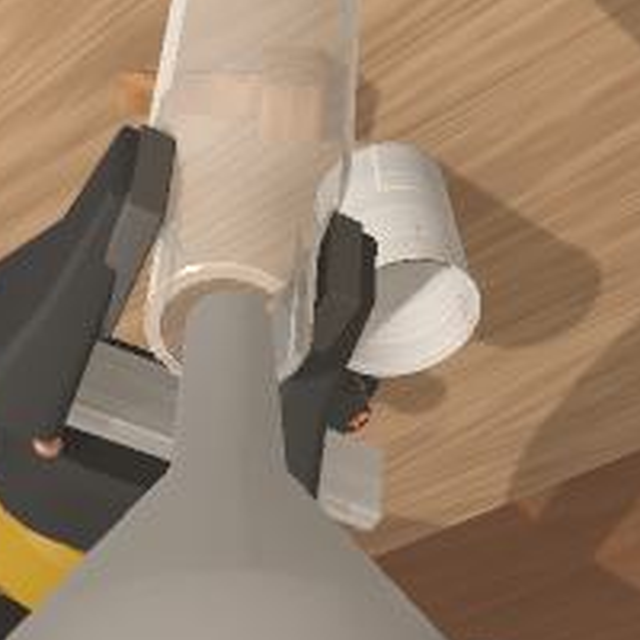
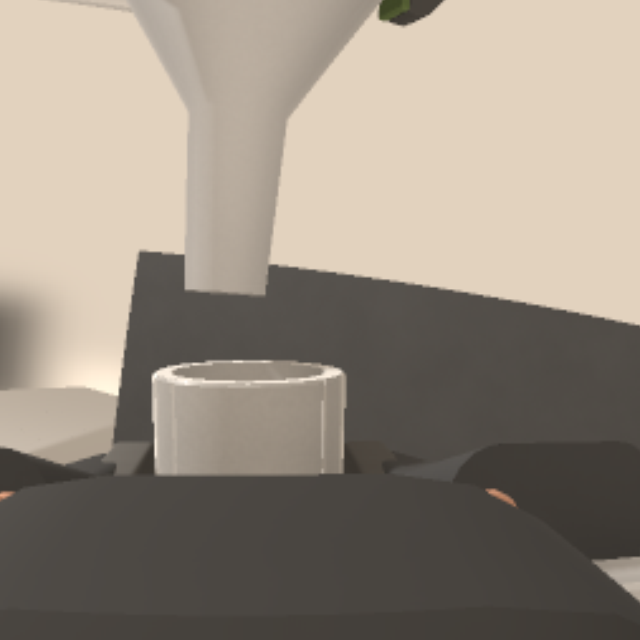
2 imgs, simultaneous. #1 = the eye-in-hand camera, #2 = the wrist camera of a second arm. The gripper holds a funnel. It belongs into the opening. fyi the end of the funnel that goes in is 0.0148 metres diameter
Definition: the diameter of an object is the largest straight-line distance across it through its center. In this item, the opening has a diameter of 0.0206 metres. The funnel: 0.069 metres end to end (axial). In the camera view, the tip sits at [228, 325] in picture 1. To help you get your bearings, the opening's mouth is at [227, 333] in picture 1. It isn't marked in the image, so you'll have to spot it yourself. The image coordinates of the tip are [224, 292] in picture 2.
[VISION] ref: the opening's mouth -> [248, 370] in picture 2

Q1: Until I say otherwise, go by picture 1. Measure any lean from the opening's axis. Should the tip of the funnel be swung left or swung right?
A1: It should be swung right.
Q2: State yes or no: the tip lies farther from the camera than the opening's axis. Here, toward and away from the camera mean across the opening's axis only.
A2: No
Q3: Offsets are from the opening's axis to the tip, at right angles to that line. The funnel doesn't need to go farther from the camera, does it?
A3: Yes, it does.
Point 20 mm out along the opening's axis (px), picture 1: [215, 435]
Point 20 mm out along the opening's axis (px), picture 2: [247, 219]
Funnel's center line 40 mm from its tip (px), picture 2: [244, 40]
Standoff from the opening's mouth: 10.3 mm
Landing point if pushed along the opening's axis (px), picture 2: [225, 361]
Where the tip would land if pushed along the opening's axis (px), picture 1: [235, 273]
